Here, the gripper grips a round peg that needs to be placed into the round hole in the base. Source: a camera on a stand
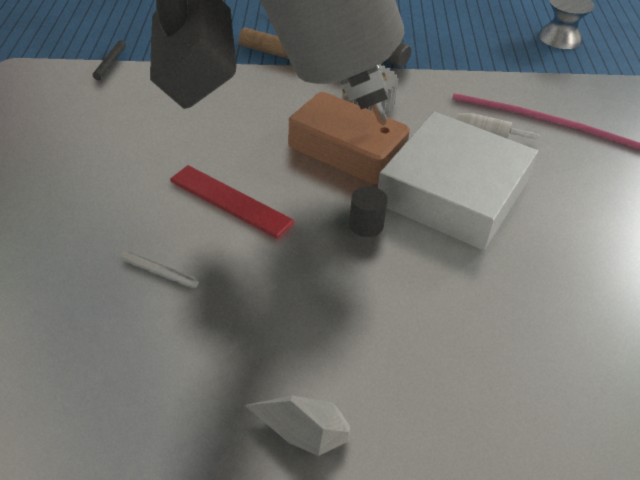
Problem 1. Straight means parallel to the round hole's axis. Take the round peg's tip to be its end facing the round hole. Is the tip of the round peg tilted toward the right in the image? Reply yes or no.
yes
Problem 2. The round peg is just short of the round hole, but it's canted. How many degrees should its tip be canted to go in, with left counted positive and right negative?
+23°
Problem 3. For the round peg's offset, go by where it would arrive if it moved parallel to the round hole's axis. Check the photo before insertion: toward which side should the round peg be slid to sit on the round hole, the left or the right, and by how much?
The right, 1.1 mm
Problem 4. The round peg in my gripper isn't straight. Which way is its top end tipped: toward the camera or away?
Toward the camera.
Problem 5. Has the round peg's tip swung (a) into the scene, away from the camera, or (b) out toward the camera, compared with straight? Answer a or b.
a
